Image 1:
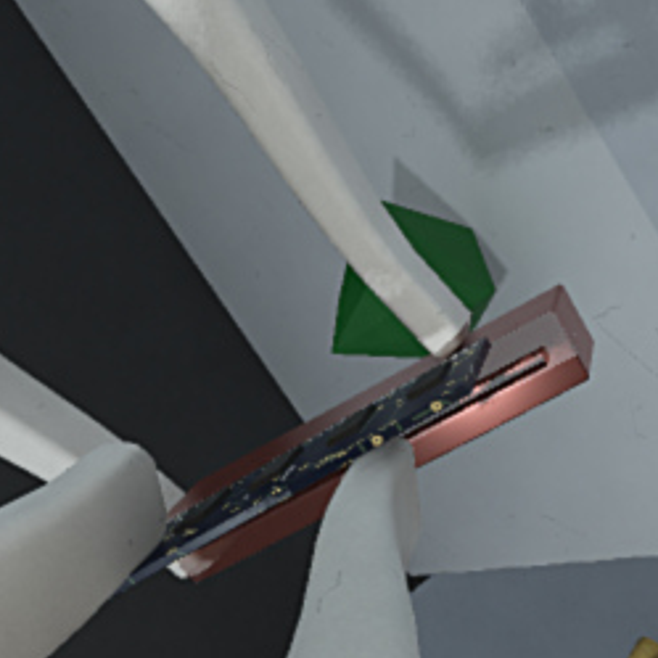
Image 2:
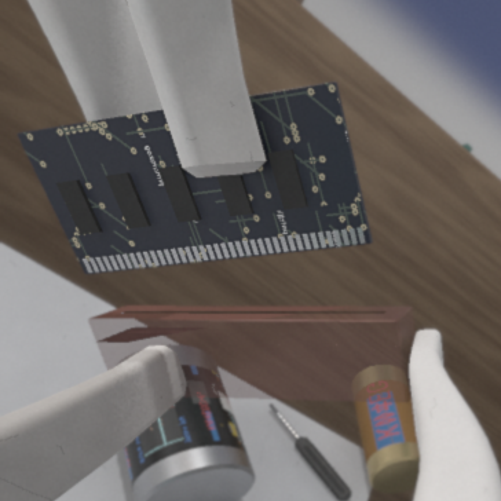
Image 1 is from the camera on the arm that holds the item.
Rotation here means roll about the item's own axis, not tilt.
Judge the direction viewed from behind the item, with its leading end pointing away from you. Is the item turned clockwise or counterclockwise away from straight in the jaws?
counterclockwise

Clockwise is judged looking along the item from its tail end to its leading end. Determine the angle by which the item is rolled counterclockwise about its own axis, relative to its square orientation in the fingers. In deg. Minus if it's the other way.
28

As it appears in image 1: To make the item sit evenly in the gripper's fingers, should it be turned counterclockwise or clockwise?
clockwise
